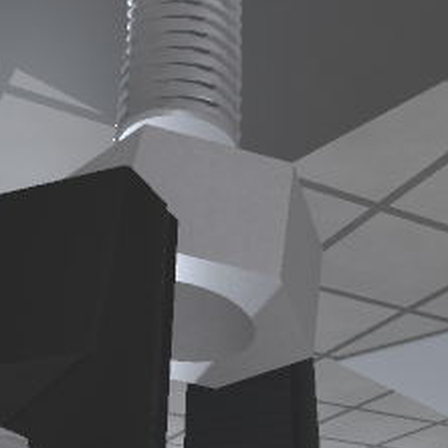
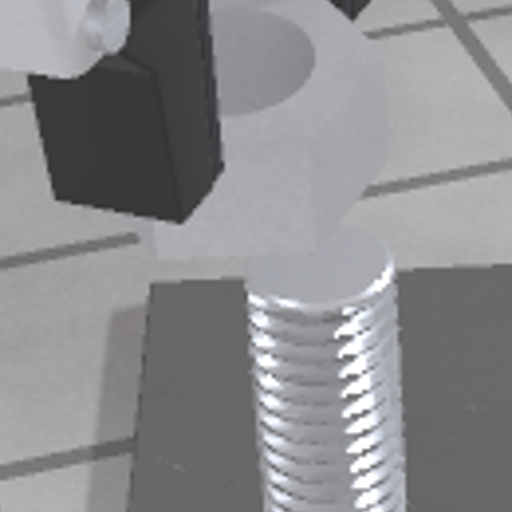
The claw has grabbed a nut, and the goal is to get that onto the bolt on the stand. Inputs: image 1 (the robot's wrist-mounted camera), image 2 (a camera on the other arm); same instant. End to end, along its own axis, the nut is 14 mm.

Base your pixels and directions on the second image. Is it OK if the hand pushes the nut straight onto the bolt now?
Not yet. Swing the nut's back end 9.2° away from the camera, pivoting on its leading end. Shift the nut 7.3 mm right and 2.5 mm away from the camera. Then guide it straight on.
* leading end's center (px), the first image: (194, 214)
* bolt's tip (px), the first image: (177, 151)
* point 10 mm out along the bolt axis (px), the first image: (173, 220)
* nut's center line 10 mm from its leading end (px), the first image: (178, 292)
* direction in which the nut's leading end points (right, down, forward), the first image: [0.11, -0.81, 0.57]
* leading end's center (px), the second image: (238, 169)
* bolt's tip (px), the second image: (318, 262)
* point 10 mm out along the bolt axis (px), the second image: (312, 179)
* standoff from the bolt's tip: 13.3 mm
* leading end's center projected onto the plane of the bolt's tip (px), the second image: (248, 281)
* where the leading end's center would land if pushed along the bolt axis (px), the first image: (198, 116)
